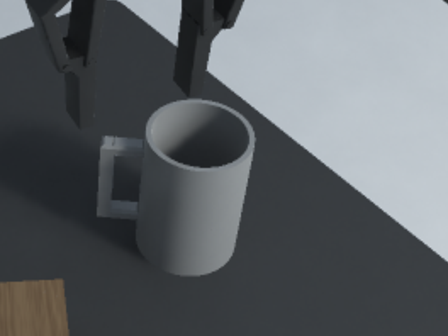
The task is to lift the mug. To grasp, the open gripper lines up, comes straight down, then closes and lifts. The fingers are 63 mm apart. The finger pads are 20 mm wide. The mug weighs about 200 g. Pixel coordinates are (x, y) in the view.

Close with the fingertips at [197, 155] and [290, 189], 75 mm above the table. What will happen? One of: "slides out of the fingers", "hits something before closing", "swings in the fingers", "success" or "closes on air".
success
